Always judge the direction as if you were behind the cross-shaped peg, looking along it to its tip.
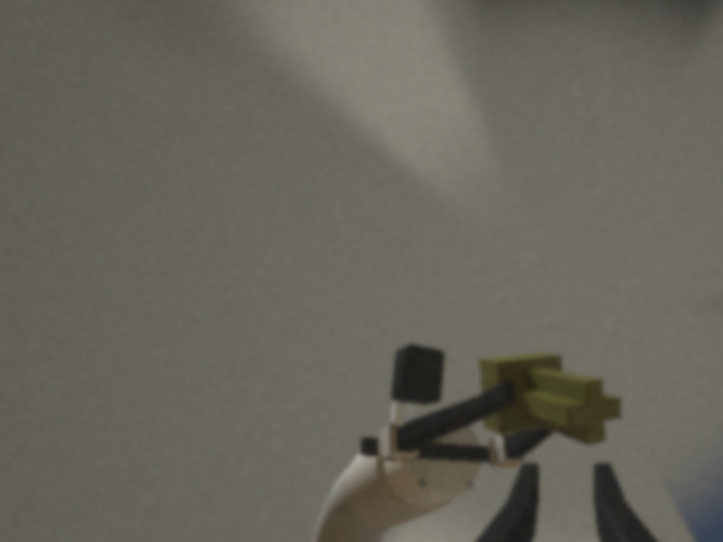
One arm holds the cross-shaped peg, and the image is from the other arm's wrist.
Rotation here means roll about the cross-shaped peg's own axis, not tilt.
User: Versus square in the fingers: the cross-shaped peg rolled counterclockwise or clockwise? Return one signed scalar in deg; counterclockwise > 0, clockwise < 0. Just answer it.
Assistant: -16
